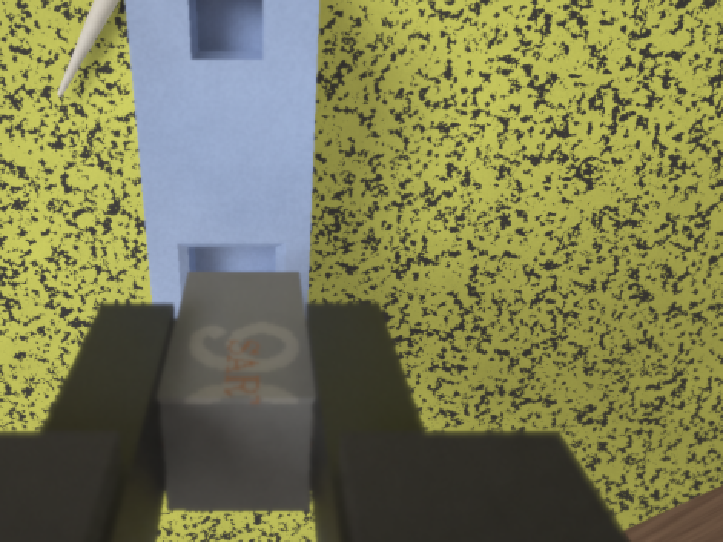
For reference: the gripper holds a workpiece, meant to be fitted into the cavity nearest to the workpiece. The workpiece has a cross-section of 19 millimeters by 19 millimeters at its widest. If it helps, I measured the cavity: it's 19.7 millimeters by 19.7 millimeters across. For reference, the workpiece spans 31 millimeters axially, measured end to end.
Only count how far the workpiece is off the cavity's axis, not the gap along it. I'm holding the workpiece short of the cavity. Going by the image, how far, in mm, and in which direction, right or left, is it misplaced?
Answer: 2.8 mm, right

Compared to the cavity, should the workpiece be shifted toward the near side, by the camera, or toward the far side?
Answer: Toward the far side, 10.5 mm.

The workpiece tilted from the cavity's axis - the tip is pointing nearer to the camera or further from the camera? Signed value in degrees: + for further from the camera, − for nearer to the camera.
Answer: 0.1

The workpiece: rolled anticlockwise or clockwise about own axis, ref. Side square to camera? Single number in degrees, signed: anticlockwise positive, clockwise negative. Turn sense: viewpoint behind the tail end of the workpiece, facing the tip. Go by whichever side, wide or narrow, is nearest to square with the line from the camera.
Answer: 3.1
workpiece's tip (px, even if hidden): (244, 317)
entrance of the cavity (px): (232, 289)
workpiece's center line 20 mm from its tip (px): (240, 397)
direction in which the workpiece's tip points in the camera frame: [0.00, -0.38, 0.92]
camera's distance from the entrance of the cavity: 12.6 cm
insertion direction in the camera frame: [0.00, -0.38, 0.92]
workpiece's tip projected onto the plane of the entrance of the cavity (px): (247, 250)
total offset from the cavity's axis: 10.8 mm
